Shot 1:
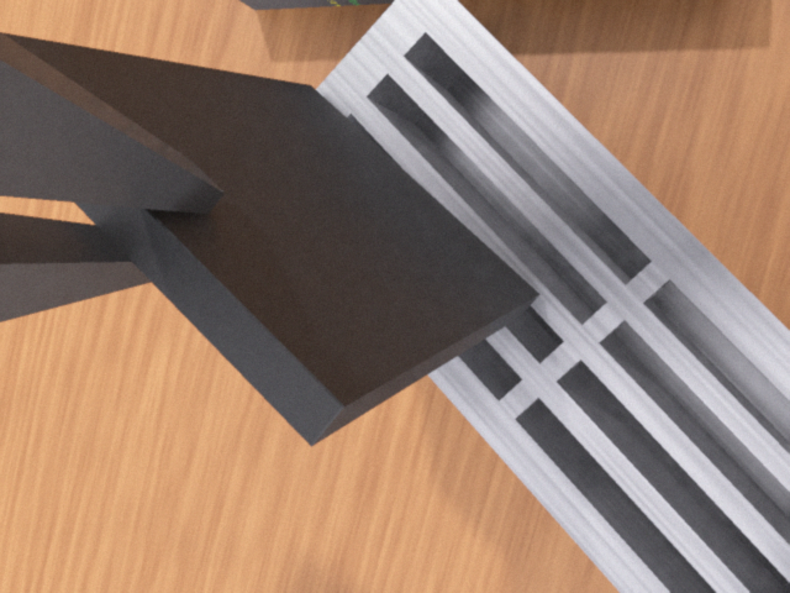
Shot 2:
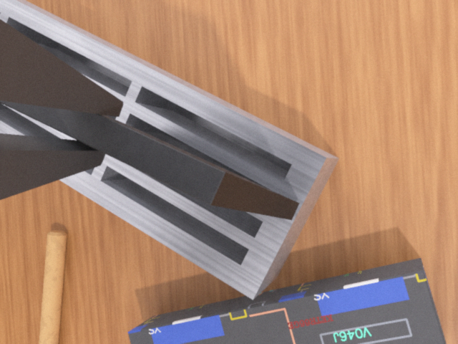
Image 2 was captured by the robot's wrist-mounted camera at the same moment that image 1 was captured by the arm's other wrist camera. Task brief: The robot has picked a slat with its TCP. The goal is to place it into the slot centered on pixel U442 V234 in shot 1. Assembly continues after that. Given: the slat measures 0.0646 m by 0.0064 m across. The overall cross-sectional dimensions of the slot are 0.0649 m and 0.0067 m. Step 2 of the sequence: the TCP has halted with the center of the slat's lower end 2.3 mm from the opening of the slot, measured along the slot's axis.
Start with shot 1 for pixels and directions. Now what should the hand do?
Swing the slat's rear end 8° toward the top of the picture and 3° nearer to the camera, pivoting on its leading end. Turn it 4° clockwise, as seen from its rear end. Move the slat 5.8 mm toward the bottom of the picture and 7.3 mm nearer to the camera. Then slide it straight in.
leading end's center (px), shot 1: (412, 197)
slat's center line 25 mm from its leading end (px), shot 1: (359, 203)
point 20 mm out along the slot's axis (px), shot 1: (412, 229)
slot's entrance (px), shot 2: (196, 159)
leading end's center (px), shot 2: (213, 173)
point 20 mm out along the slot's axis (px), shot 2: (172, 159)
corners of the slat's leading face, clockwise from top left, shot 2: (144, 132), (299, 203), (291, 220), (137, 147)
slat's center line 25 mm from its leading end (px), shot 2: (188, 164)
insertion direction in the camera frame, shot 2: [0.32, -0.02, 0.95]
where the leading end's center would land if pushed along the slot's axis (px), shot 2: (216, 173)
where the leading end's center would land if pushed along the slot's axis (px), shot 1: (416, 198)
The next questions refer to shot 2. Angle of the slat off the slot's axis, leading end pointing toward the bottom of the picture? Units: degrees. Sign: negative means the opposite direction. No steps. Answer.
8
